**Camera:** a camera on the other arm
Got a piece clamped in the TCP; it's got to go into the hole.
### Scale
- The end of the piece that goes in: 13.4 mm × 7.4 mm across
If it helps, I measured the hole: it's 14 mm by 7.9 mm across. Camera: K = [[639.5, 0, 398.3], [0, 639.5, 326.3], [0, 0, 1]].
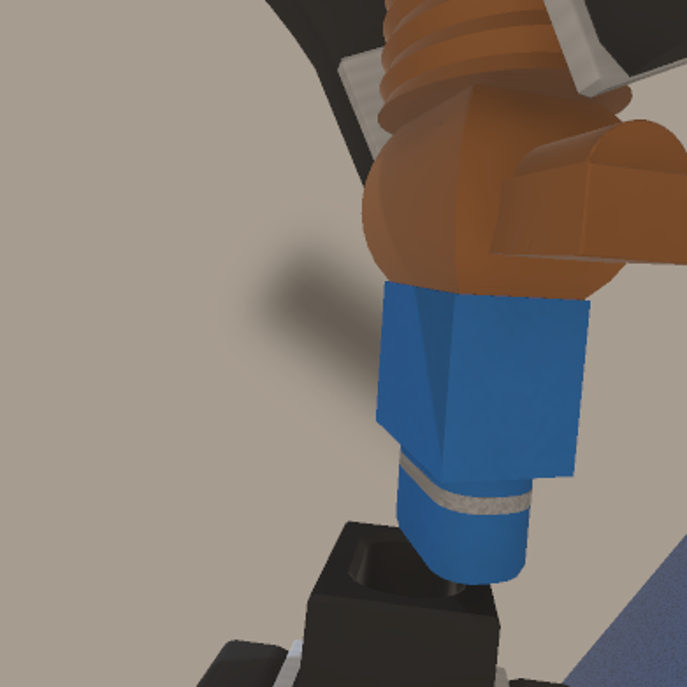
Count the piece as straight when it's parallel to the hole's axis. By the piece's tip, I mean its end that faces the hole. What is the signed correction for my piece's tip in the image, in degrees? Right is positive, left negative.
-2°
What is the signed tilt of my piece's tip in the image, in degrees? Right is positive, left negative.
2°
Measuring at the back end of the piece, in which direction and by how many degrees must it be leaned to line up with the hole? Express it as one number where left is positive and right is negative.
-2°
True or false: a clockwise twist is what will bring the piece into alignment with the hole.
True
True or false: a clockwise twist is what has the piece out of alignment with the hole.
False
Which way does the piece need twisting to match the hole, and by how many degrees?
Clockwise, 21°
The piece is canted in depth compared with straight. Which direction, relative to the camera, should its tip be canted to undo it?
Toward the camera
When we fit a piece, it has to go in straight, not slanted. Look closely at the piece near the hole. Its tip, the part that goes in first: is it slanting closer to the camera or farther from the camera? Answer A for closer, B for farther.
B
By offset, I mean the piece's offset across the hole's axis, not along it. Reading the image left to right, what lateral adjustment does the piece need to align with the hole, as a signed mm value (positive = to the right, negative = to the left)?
-4 mm
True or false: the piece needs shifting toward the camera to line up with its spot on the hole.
False
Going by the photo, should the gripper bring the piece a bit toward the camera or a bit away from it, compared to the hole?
A bit away from the camera, 3 mm.
